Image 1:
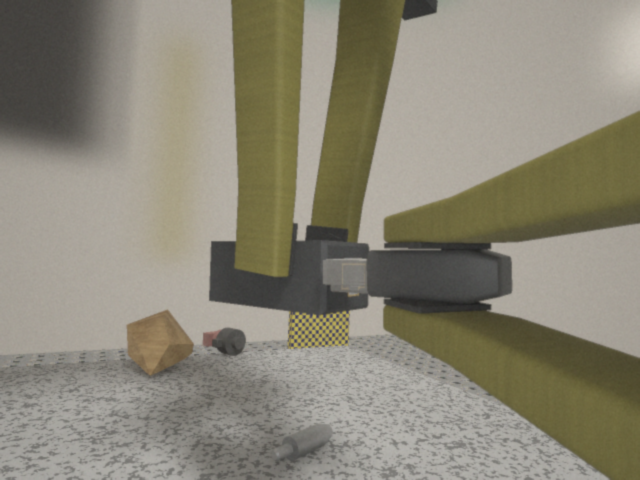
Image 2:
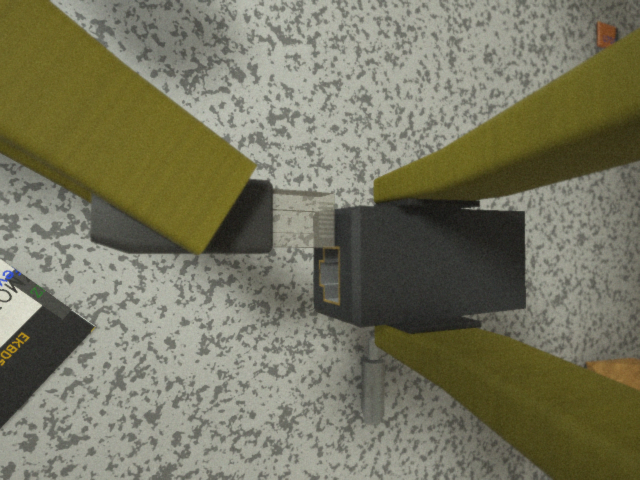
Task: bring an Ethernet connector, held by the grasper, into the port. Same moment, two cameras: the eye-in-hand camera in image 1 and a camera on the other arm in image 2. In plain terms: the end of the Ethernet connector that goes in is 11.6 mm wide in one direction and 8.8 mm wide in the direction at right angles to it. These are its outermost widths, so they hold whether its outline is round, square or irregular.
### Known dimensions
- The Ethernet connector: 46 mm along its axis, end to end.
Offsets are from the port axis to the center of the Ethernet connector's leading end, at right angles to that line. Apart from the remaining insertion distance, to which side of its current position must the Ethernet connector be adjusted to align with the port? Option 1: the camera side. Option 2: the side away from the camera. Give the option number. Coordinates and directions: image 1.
2
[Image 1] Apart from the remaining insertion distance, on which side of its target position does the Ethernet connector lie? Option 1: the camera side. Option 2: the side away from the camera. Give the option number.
1
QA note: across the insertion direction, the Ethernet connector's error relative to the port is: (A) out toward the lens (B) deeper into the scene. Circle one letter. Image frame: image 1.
A
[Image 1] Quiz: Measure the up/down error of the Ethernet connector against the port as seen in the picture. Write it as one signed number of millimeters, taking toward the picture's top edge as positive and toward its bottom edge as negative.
+1 mm
